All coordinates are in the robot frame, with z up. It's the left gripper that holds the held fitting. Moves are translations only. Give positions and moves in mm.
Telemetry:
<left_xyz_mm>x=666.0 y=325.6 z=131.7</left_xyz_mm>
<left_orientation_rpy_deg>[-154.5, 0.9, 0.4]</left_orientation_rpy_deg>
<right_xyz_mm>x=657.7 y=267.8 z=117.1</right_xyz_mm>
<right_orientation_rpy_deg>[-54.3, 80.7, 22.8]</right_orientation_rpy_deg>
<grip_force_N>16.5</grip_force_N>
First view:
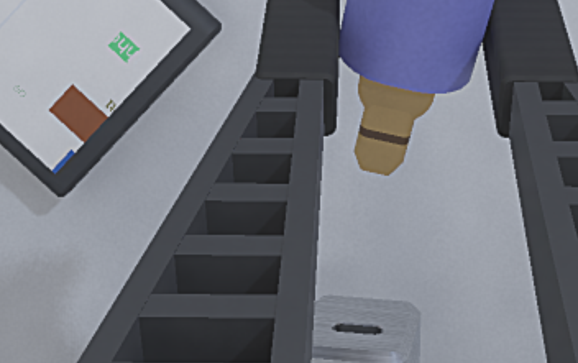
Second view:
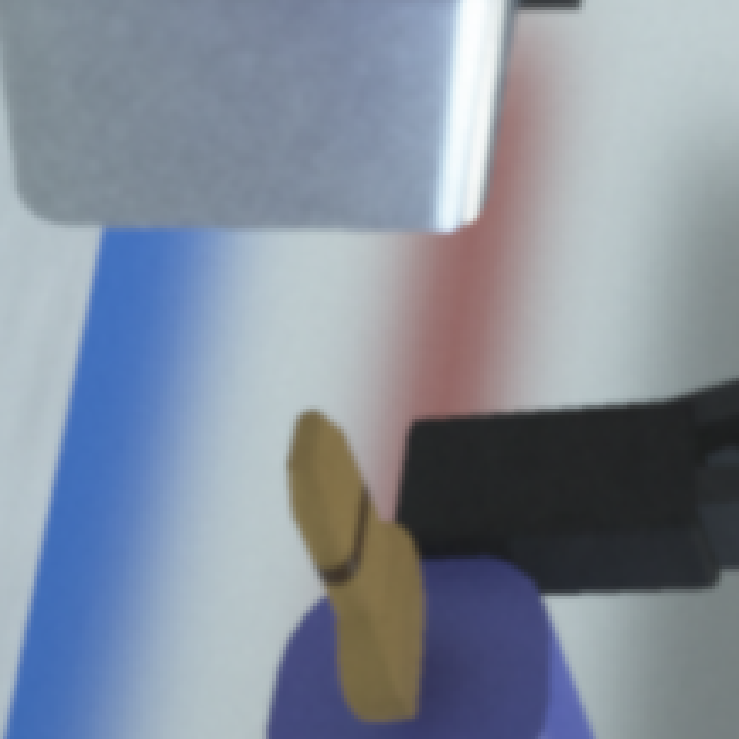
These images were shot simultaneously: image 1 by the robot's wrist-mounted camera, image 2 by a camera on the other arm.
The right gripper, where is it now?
x=657.7 y=267.8 z=117.1

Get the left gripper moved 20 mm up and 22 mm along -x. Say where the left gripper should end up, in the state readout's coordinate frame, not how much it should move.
x=644.0 y=325.6 z=151.7
